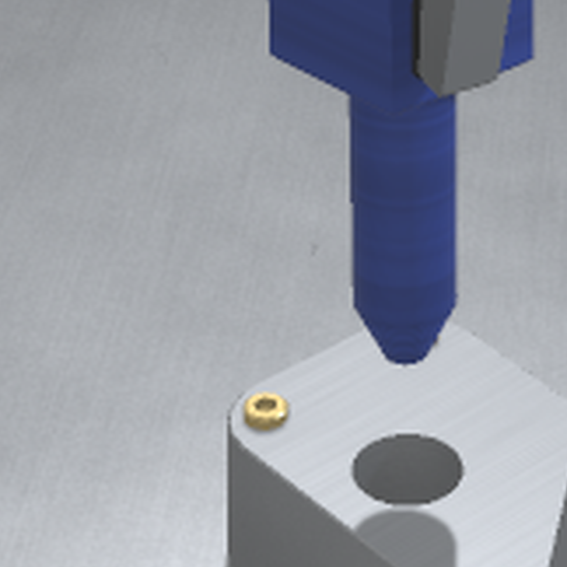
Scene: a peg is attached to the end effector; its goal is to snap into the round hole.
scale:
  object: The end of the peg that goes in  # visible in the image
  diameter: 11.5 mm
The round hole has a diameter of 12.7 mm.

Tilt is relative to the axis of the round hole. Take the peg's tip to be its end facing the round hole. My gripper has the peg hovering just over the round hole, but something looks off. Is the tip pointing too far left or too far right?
Too far right.

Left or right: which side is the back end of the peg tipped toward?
Left

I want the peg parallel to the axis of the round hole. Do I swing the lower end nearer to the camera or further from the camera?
Further

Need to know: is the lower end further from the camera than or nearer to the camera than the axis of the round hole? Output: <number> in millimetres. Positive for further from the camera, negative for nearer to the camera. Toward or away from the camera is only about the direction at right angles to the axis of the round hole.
0

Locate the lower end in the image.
(406, 353)

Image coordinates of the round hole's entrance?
(407, 469)

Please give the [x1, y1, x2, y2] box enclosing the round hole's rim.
[351, 433, 463, 506]

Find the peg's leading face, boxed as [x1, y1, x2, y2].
[384, 342, 427, 364]

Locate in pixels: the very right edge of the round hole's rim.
(463, 470)

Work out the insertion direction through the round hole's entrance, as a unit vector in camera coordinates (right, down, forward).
[-0.10, 0.88, 0.47]

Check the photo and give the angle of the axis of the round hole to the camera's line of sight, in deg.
50.2

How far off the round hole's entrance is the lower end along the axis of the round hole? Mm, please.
16 mm

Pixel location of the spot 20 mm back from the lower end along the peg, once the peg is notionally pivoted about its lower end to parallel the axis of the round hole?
(411, 205)

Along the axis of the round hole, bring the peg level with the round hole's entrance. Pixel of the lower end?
(401, 467)
